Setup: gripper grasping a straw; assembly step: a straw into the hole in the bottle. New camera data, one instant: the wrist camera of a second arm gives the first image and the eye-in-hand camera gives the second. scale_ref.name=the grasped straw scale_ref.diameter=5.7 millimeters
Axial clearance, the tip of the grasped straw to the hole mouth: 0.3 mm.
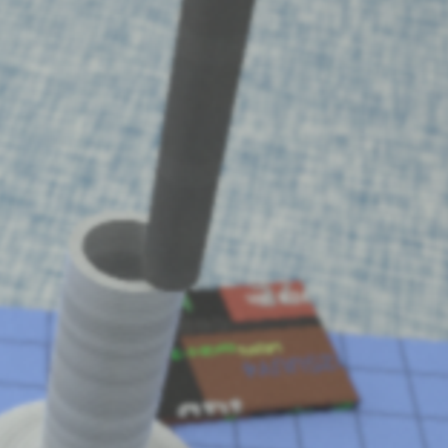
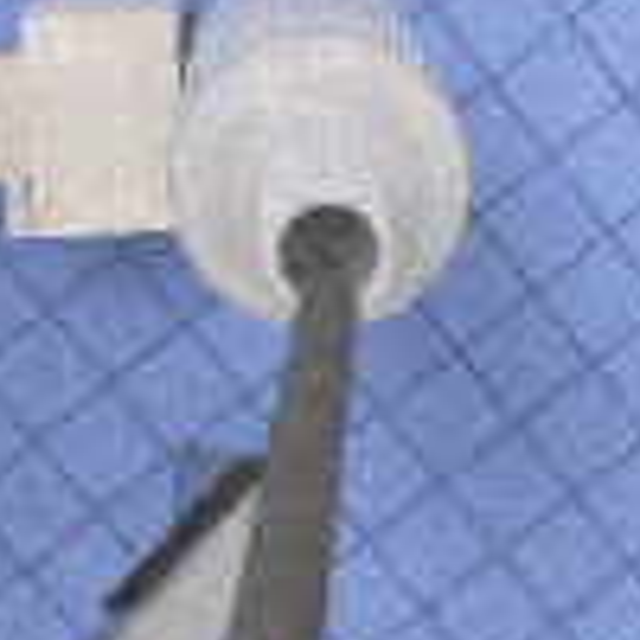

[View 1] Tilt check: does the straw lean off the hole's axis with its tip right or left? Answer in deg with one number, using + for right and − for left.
1.8
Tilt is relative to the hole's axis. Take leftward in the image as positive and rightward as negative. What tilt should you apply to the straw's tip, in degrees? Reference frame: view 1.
1.8°
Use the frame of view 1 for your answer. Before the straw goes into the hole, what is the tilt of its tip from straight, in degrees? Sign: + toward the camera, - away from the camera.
-2.9°
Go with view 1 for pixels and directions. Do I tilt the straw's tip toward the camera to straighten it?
Yes.
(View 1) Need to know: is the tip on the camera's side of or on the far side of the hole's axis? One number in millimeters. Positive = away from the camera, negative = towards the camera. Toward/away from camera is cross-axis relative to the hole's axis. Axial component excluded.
-2.4
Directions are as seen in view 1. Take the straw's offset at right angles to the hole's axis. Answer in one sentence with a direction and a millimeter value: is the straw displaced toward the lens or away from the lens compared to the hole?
It is displaced 2.4 mm toward the lens.
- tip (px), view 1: (170, 271)
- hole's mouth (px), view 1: (129, 249)
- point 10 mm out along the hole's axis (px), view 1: (145, 165)
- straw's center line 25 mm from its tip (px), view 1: (210, 46)
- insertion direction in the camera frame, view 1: [-0.04, 0.68, 0.73]
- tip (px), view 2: (328, 306)
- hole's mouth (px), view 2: (329, 253)
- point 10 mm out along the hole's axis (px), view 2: (332, 275)
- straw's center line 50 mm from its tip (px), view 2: (305, 446)
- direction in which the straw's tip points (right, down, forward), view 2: [0.02, -0.24, 0.97]
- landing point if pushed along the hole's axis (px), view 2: (328, 305)
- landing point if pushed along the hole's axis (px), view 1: (169, 273)
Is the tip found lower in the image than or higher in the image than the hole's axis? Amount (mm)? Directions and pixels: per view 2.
lower, 4.8 mm
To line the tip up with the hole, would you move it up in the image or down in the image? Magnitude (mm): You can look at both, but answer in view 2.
up, 4.8 mm
